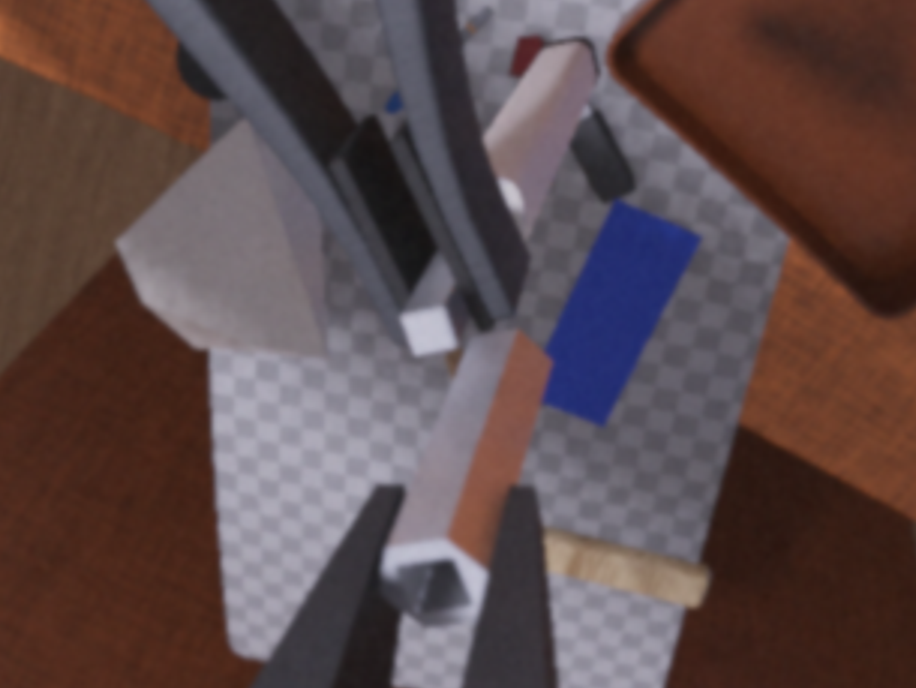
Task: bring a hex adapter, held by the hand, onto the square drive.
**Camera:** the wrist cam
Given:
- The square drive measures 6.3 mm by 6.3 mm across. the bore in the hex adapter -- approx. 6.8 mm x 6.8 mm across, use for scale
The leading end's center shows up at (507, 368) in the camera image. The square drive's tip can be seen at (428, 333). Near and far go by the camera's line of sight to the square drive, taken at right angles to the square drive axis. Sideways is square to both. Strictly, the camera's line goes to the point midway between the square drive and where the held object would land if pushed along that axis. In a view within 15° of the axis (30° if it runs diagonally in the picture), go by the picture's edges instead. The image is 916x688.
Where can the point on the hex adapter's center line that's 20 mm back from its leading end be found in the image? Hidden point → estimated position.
(477, 453)

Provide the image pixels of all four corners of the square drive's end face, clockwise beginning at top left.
(402, 319), (441, 311), (453, 347), (415, 354)

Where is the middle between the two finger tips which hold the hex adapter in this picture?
(462, 500)

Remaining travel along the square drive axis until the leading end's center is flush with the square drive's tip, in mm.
0.2 mm

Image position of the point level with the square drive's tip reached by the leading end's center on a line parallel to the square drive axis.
(507, 367)

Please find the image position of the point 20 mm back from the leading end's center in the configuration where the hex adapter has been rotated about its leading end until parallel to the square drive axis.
(477, 453)

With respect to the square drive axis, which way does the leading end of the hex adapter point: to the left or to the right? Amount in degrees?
0 degrees

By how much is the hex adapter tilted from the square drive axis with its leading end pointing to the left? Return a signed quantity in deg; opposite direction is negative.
0

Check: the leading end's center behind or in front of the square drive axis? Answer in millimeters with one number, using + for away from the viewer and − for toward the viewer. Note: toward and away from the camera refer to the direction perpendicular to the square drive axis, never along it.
+0.2

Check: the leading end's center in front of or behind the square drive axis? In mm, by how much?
behind, 0.2 mm

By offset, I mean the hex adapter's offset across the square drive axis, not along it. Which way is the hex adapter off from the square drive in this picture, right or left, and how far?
Right, 11.4 mm

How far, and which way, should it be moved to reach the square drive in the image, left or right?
11.4 mm left

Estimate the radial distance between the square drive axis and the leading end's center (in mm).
11.4 mm

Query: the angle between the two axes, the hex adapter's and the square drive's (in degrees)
0 degrees
